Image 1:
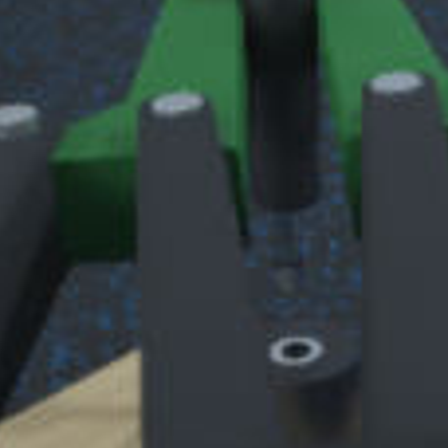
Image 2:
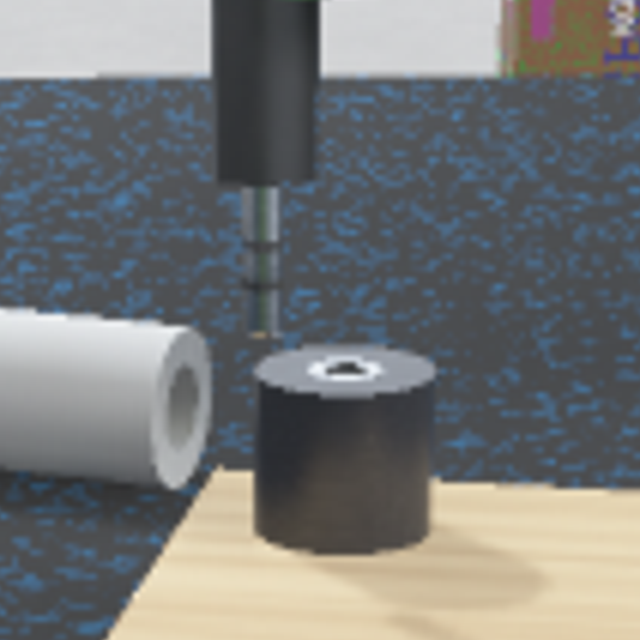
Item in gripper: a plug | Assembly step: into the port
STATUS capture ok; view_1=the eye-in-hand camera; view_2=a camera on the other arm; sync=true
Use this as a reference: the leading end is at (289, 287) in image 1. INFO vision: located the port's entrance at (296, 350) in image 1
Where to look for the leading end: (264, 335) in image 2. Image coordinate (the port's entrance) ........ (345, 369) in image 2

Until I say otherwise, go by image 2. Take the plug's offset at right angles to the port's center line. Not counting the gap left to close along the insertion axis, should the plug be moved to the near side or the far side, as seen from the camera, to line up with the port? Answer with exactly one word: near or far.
far
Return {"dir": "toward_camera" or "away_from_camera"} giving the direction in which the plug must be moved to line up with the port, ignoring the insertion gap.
{"dir": "away_from_camera"}
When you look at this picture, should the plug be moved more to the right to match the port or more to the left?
right
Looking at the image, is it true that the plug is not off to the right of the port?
Yes
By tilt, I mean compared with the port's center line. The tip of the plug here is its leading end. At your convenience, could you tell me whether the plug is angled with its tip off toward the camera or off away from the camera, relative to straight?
Toward
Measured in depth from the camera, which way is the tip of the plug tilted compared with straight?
Toward the camera
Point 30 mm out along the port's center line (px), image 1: (273, 142)
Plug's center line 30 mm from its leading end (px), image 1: (282, 83)
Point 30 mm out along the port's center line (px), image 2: (352, 37)
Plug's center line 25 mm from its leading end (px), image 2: (264, 50)
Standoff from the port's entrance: 5 mm
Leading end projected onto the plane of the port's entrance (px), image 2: (264, 385)
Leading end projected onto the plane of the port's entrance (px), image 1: (293, 316)
